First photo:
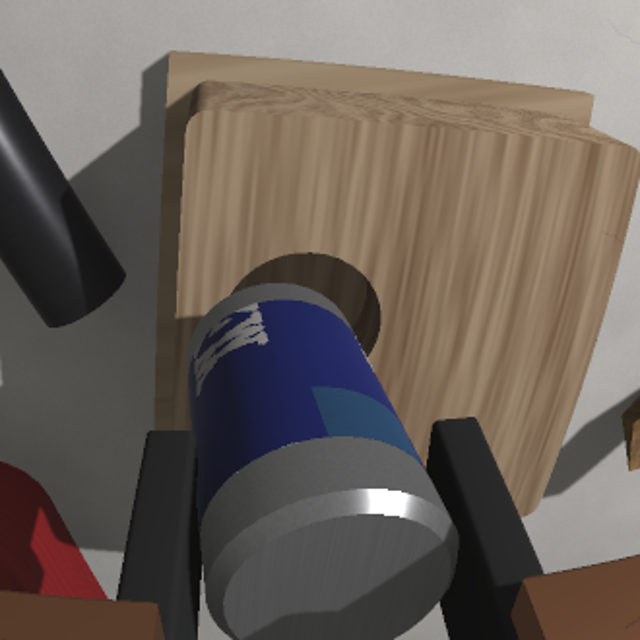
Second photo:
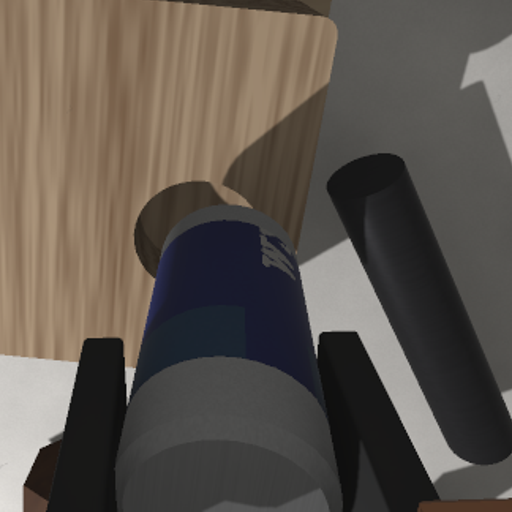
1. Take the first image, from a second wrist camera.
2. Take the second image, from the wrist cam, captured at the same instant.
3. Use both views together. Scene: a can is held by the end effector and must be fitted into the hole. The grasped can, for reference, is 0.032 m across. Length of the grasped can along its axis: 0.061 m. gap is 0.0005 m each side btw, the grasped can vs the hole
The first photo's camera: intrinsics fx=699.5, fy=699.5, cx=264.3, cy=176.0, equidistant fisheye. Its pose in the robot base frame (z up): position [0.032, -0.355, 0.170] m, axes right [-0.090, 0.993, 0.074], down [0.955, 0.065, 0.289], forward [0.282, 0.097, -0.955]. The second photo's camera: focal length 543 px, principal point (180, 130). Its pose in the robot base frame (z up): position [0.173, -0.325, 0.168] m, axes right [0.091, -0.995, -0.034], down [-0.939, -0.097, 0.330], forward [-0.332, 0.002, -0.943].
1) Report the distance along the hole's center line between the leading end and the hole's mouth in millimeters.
9.7 mm

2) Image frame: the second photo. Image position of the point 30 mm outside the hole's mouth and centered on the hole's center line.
(197, 315)

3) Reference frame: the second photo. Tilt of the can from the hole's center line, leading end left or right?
Right

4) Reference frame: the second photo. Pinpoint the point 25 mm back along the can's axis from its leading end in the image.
(227, 332)

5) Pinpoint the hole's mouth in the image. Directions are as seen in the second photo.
(197, 239)

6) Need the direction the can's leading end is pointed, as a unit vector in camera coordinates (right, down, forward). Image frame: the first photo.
[-0.13, -0.26, 0.96]

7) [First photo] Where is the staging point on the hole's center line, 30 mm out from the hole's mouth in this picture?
(323, 412)

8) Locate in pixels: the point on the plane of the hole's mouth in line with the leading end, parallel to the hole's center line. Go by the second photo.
(226, 238)

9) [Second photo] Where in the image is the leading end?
(228, 259)

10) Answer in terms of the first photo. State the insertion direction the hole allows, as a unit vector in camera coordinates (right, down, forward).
[-0.07, -0.29, 0.95]

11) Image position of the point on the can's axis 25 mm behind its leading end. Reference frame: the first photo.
(291, 430)

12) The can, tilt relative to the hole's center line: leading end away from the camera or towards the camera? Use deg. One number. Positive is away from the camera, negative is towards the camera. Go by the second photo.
-1.1

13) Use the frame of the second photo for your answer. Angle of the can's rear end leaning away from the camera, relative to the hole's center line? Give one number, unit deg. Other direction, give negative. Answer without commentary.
1.1

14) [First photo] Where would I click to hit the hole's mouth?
(302, 326)

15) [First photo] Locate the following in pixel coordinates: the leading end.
(270, 354)

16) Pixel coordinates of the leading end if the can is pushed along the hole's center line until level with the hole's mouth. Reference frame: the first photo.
(266, 329)

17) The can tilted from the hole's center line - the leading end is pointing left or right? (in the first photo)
Left

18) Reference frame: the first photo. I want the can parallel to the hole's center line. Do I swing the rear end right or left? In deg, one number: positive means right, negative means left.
-3.5
